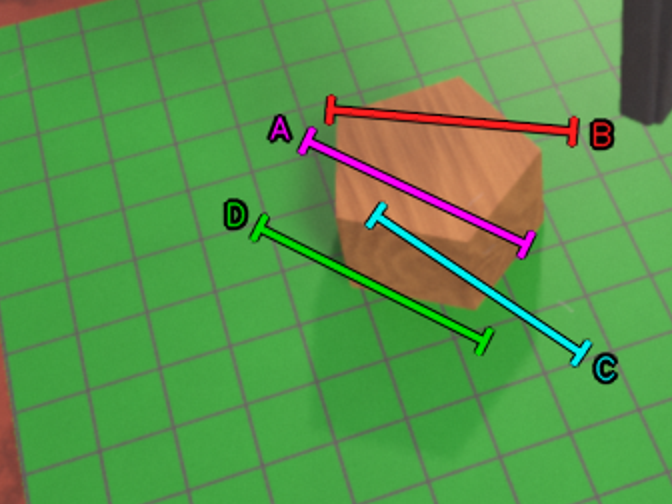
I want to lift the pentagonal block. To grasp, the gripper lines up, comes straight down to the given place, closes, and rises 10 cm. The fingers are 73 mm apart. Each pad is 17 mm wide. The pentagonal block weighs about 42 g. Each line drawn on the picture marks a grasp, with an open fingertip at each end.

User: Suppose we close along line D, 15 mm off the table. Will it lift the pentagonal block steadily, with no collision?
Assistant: No
